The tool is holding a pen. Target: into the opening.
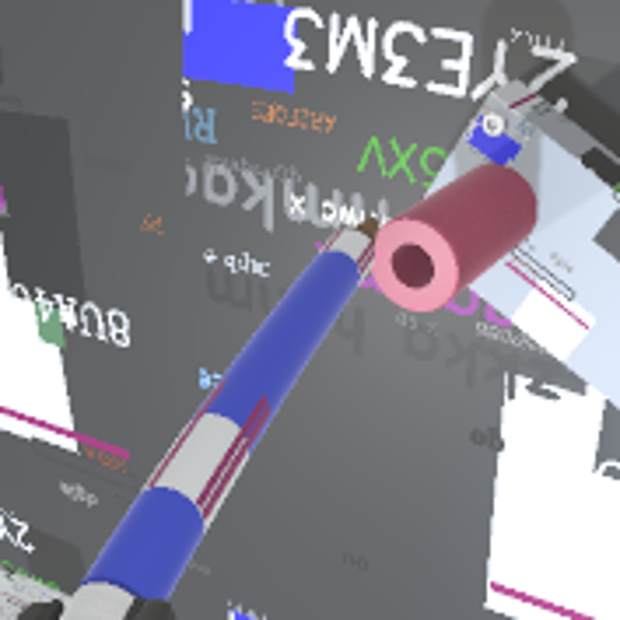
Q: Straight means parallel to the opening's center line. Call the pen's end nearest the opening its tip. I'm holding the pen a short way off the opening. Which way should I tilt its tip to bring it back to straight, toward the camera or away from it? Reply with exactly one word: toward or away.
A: toward

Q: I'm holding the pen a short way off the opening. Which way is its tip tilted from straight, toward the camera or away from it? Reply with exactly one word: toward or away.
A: away

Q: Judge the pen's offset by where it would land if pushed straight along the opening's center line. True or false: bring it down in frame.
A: True

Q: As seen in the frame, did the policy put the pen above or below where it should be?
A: Above

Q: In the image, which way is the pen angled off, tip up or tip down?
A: Tip up

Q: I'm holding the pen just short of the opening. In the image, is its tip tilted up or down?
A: Up
